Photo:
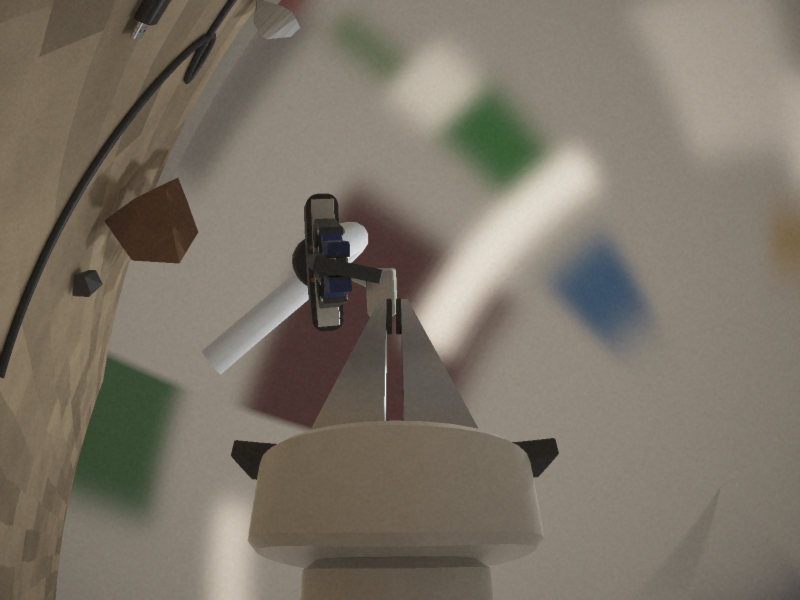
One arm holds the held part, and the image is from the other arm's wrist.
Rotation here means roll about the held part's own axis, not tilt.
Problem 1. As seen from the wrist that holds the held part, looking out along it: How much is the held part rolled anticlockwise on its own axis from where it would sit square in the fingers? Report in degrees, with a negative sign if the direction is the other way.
+15
